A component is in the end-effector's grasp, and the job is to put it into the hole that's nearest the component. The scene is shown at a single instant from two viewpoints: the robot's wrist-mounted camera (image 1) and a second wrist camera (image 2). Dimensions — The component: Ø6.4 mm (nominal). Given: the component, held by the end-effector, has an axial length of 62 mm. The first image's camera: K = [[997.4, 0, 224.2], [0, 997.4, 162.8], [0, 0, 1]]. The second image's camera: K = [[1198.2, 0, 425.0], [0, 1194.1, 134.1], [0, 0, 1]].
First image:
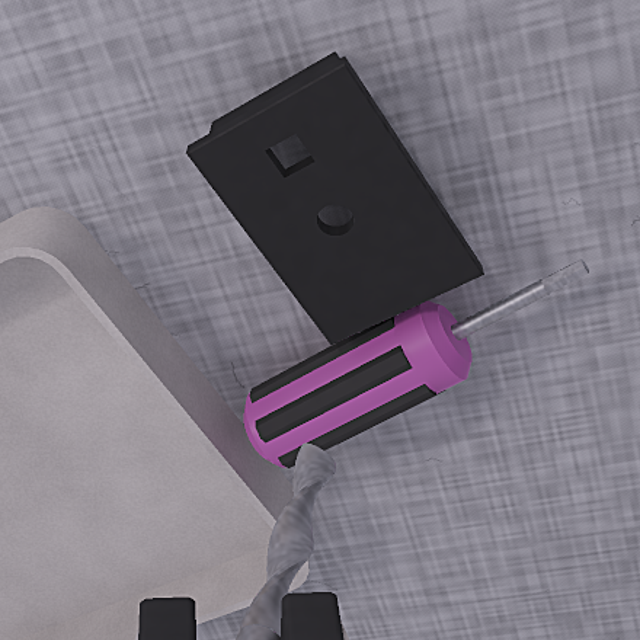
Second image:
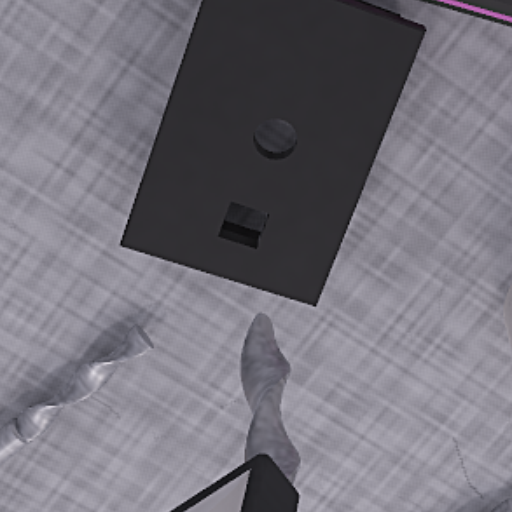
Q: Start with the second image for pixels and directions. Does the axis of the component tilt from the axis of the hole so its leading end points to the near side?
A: yes
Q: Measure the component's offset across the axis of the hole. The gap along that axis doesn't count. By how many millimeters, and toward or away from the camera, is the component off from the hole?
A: 1.5 mm away from the camera.
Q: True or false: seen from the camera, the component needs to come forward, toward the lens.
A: True
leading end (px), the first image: (319, 455)
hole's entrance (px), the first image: (335, 220)
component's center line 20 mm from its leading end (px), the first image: (288, 553)
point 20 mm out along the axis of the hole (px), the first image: (335, 272)
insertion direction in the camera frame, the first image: [0.10, -0.47, 0.88]
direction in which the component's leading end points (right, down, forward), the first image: [0.29, -0.44, 0.85]
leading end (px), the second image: (262, 331)
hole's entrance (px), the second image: (275, 139)
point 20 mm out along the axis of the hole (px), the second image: (269, 178)
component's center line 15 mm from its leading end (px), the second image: (268, 410)
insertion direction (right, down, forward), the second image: [-0.07, -0.33, 0.94]
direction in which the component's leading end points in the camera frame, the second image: [-0.16, -0.49, 0.86]
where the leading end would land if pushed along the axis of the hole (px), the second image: (285, 148)
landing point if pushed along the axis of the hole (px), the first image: (323, 221)
